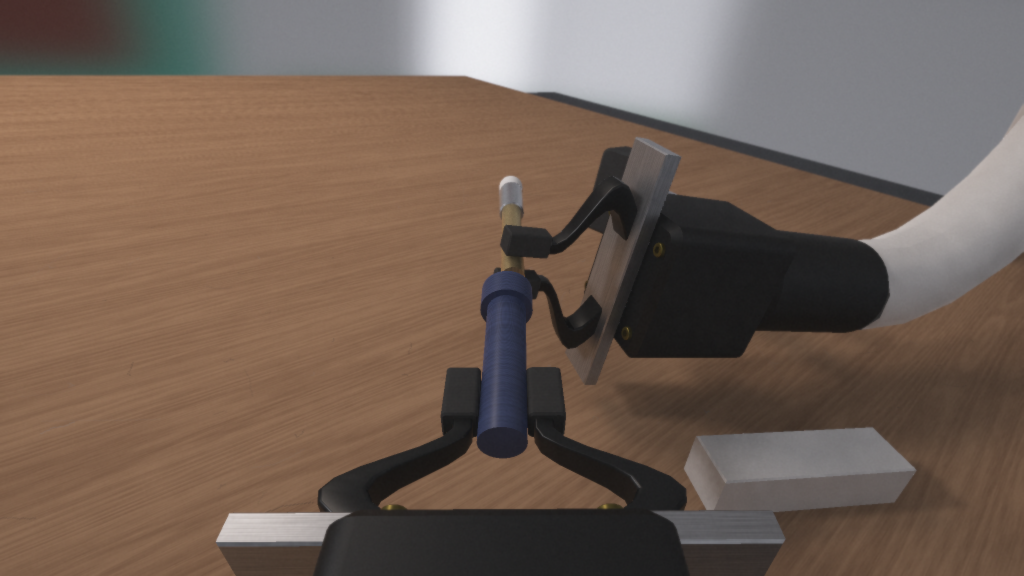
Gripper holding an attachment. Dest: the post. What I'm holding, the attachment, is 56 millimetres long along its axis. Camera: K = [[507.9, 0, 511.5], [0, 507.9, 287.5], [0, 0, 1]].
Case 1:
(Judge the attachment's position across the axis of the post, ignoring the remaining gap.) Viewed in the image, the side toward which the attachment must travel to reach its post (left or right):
Right
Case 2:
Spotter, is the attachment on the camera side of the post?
Yes
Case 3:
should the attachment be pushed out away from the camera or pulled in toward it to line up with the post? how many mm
pushed out away from the camera, 2.2 mm
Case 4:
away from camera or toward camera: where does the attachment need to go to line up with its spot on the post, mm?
away from camera, 2.2 mm
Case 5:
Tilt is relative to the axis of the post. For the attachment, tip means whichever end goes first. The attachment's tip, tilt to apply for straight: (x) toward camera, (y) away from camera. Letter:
y
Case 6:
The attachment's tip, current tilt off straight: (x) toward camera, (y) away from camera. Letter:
x
